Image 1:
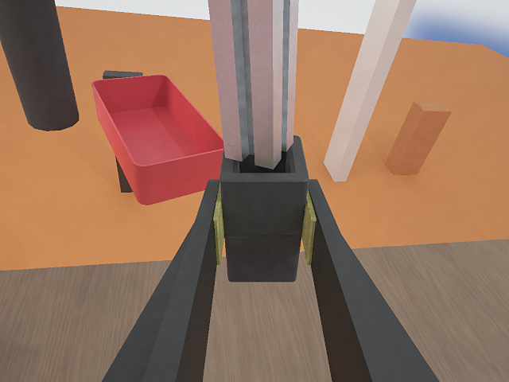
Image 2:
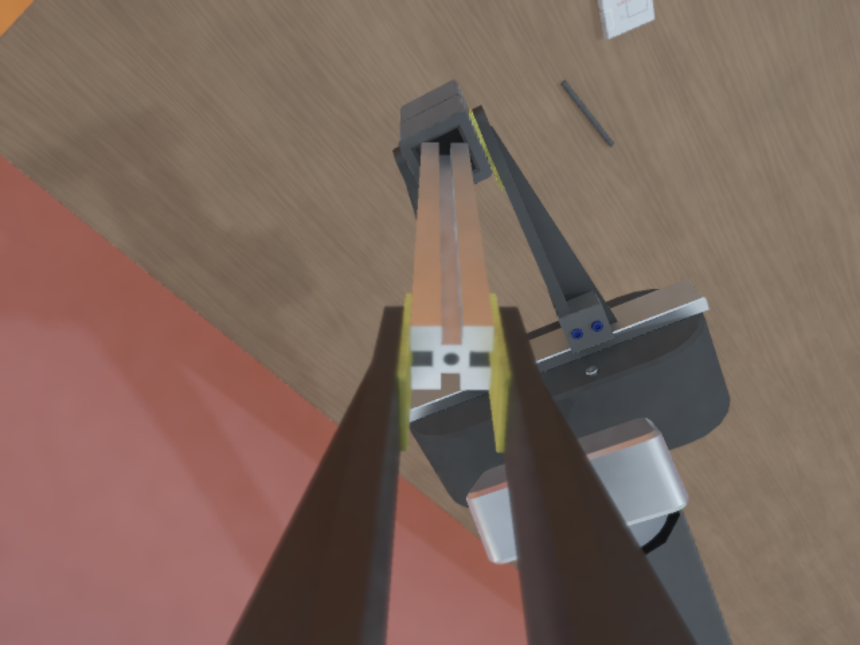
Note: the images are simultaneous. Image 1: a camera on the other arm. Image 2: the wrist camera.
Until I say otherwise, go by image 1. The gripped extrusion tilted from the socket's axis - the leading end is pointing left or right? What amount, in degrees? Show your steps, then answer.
Leading end at (260, 149)
30 mm back along its center line: (256, 42)
If it were straight, that would be at (261, 42)
The difference has a component of 4.8 px left
At about 4.22 px/mm, that's 4.8 / 4.22 = 1.1 mm
Its back end leans asin(1.1 / 30) = 2° that way, so its leading end points right
Answer: 2° right

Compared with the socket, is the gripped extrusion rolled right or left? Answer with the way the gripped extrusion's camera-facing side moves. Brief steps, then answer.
Across its leading end, its midline runs from (237, 144) to (283, 155)
Matched to the socket, that would run from (234, 150) to (285, 149)
So it's rolled about 26° left
Answer: left

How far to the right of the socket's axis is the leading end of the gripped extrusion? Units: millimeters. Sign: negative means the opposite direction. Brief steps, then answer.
Leading end at (260, 149), socket at (263, 155)
Gap along the axis ≈ 2.4 mm
Pushed straight in, it lands at (259, 156)
Its miss has a component of 3.6 px left
Scale that way ≈ 3.36 px/mm
Offset = 3.6 / 3.36 = 1.1 mm
Answer: -1.1

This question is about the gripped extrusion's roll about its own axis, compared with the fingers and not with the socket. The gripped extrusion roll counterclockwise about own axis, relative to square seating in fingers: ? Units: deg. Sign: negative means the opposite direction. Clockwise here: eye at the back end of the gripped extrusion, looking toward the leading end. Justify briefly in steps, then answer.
Across its leading end, its midline runs from (237, 144) to (283, 155)
Square in the fingers, that would run from (237, 144) to (283, 155)
So it's rolled about 0°
Answer: 0

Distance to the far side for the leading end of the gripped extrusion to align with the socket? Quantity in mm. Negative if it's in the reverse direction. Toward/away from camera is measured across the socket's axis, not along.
0.7

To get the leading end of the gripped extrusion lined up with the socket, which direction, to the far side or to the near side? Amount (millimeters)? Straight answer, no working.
0.7 mm to the far side

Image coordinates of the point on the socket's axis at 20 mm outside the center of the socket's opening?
(264, 91)

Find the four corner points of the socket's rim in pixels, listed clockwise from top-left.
(238, 142), (287, 142), (291, 170), (236, 170)

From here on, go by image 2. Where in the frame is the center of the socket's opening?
(446, 159)

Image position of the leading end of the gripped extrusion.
(444, 165)

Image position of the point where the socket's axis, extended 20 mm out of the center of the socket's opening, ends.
(449, 181)

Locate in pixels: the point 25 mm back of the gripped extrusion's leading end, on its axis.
(445, 194)

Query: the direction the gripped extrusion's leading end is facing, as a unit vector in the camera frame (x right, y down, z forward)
[0.01, -0.58, 0.82]

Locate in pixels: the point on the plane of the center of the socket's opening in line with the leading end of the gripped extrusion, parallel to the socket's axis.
(444, 162)

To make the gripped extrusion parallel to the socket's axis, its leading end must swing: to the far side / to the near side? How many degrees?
0°
